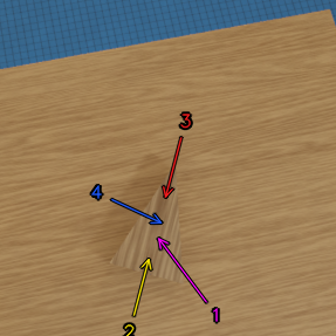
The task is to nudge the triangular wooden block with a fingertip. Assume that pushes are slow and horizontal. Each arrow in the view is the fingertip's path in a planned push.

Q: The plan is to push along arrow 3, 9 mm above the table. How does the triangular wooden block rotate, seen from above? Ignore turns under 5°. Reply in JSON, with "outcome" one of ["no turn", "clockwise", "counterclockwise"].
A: {"outcome": "no turn"}

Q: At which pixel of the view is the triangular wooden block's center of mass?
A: (155, 236)

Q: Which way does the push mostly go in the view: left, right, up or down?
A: down
